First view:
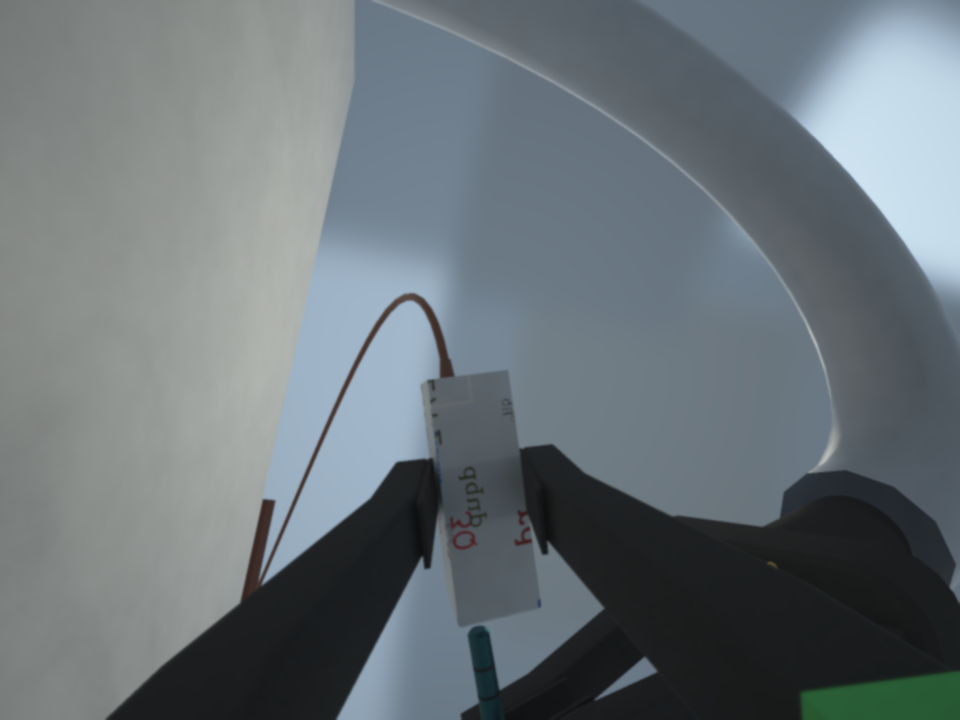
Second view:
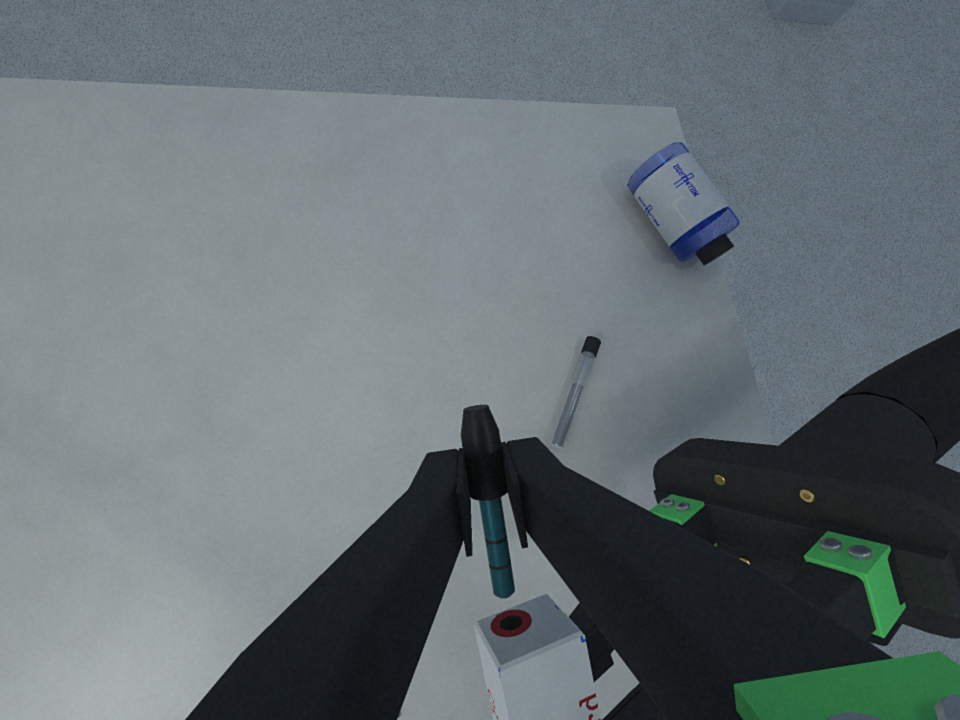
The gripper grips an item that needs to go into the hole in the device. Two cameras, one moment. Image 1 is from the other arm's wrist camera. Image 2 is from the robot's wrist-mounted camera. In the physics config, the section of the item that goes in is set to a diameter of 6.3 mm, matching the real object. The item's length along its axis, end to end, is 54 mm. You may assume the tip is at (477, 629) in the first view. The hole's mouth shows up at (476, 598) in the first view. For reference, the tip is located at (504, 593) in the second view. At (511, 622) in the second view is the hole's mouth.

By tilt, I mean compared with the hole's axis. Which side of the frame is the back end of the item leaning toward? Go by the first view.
Right
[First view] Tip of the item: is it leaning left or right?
Left.
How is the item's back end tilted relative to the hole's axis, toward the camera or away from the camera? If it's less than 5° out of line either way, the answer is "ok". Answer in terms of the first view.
ok
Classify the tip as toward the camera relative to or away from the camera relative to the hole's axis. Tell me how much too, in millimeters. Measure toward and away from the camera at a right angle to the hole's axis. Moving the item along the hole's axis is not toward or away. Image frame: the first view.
toward, 0.1 mm
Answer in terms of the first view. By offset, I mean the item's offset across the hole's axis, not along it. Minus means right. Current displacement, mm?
0.7 mm
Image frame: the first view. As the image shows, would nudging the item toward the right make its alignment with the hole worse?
No
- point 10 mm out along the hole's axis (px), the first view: (480, 634)
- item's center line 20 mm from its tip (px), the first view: (490, 703)
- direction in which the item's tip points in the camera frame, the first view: [-0.18, -0.98, 0.10]
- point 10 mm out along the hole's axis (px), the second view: (504, 589)
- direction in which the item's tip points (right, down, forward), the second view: [0.15, 0.98, 0.09]
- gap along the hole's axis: 8.3 mm
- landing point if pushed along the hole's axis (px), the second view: (510, 621)
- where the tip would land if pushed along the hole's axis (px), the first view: (473, 599)
